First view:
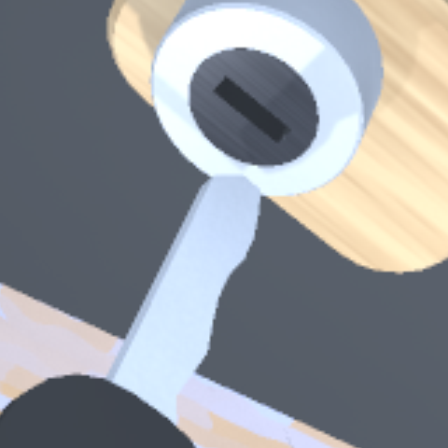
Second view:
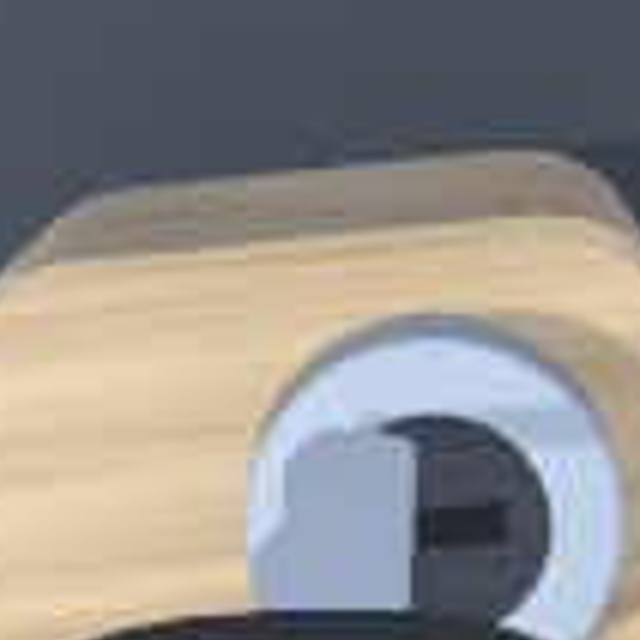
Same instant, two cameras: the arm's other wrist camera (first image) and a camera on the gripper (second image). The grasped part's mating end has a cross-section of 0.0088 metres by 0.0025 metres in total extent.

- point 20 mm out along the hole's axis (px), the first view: (186, 238)
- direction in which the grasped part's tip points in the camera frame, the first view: [0.36, -0.81, 0.46]
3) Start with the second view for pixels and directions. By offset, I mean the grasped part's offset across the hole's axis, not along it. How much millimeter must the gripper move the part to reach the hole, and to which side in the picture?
6 mm to the right
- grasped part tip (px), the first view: (245, 187)
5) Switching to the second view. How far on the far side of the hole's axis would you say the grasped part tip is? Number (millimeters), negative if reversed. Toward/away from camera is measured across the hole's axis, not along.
-6
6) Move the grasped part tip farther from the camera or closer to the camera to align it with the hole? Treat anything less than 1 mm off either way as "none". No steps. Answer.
farther
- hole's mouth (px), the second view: (433, 529)
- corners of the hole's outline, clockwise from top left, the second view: (359, 515), (504, 500), (508, 543), (363, 557)
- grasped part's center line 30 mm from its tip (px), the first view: (150, 392)
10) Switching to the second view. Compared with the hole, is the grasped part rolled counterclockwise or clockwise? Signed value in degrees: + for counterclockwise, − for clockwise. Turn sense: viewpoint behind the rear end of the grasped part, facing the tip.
-4.1
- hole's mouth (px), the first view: (252, 110)
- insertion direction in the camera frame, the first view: [0.37, -0.80, 0.47]
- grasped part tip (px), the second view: (343, 449)
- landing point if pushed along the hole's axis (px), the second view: (345, 435)
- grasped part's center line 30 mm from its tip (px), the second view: (310, 628)
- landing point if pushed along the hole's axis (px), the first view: (254, 170)
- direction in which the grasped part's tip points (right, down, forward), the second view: [0.00, -0.14, 0.99]
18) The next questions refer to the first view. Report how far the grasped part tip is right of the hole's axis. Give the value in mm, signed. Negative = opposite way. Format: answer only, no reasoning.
3
